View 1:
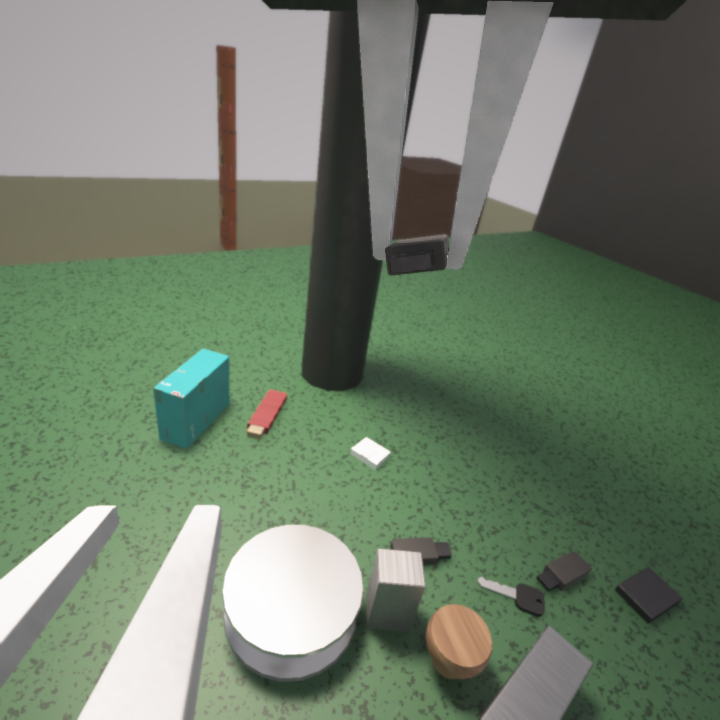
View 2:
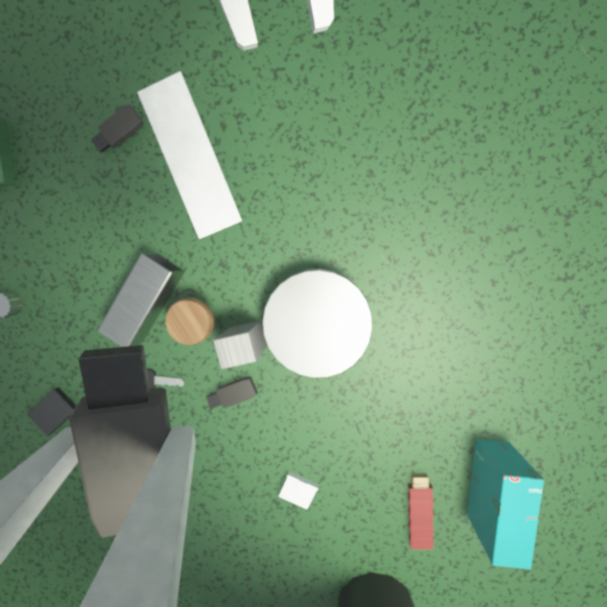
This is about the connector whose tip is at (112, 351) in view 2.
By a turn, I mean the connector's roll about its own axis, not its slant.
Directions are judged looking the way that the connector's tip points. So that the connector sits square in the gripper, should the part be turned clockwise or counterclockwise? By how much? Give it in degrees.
13° counterclockwise

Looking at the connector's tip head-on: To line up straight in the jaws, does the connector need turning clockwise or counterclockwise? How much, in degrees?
13° clockwise

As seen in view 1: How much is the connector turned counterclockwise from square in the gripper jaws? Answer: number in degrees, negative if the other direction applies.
13

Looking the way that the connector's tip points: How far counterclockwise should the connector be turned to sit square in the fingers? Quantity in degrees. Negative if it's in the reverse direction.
13
